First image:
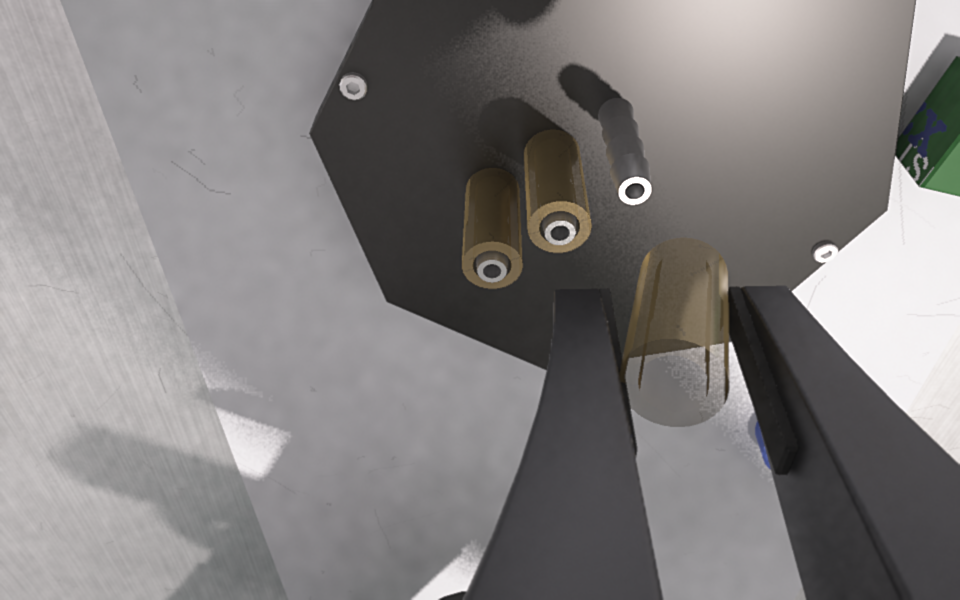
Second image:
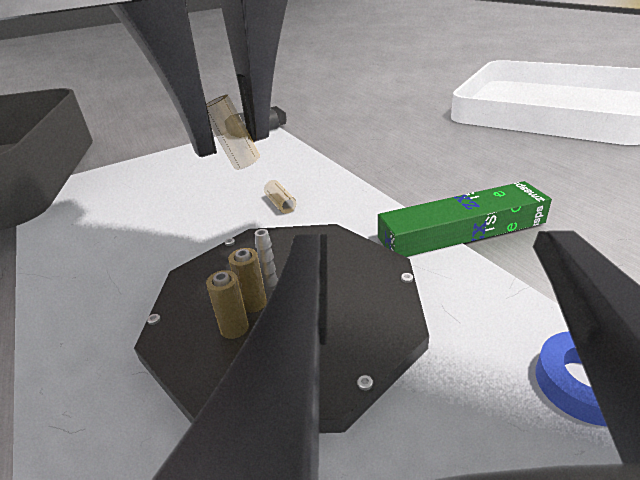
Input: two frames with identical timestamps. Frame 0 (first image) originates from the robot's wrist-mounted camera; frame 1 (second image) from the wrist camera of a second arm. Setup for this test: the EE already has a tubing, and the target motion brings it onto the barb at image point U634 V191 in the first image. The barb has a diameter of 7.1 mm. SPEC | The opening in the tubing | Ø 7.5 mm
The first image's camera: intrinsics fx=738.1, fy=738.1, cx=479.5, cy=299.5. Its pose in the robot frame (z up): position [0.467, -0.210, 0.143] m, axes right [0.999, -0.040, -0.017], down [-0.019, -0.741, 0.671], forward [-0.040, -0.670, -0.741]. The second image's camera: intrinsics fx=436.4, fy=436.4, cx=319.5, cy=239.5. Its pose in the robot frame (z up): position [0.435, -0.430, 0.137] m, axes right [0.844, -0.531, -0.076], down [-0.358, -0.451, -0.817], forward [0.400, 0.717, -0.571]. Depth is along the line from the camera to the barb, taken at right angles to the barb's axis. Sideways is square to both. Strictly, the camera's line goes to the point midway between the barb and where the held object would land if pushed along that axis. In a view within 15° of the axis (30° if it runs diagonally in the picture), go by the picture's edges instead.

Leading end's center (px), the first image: (683, 275)
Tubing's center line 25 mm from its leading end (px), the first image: (673, 380)
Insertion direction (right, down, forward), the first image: [0.02, -0.67, 0.74]
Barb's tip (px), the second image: (261, 232)
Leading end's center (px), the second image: (247, 162)
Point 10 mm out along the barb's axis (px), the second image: (257, 212)
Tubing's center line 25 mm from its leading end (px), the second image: (215, 103)
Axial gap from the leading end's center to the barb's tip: 29.6 mm
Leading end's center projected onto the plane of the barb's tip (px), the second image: (259, 224)
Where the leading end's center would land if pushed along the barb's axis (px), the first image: (650, 160)
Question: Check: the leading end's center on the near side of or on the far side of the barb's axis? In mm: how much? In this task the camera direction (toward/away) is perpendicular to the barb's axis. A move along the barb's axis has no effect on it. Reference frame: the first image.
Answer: Near side, 5.1 mm
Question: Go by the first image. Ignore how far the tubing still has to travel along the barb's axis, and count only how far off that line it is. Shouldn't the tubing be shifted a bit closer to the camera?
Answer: No
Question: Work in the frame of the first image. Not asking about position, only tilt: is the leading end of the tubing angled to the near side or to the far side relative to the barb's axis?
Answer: Far side
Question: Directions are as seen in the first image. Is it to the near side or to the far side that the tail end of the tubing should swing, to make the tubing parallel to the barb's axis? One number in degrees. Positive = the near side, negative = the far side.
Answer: -16
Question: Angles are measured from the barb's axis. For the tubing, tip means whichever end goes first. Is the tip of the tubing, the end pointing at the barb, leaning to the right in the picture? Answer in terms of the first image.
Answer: Yes
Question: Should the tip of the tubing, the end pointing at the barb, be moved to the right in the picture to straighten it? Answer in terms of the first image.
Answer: No
